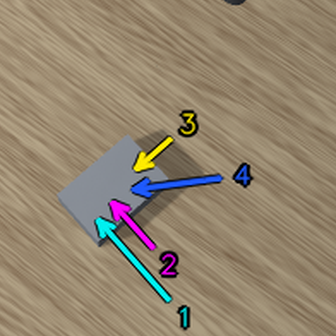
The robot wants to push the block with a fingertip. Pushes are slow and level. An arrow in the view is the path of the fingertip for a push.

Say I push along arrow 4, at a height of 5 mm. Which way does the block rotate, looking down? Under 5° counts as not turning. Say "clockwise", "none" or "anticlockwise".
none

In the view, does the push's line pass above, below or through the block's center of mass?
Through it

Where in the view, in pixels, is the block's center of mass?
[113, 190]

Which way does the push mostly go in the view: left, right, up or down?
left

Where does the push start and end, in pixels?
From [219, 178] to [134, 189]
